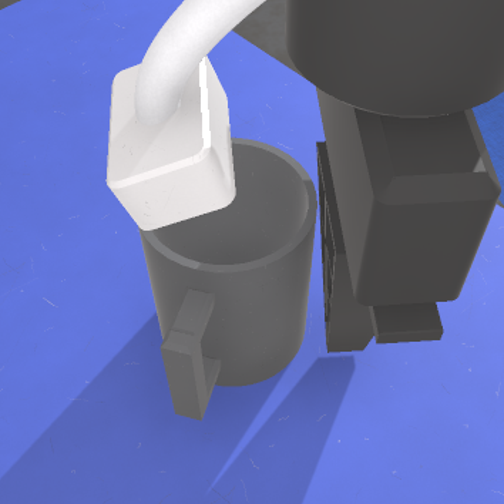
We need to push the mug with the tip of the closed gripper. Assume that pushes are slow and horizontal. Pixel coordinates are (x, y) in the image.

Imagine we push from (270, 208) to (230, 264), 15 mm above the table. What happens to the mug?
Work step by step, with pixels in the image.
In the image, it goes mostly down.
The center of mass is at (226, 287). Projected to the push's height, it's at (228, 316).
The push's line passes left of the center of mass.
Pushing down, left of the center of mass, turns it counterclockwise.
Answer: It slides, and turns counterclockwise by about 20° (seen from above).
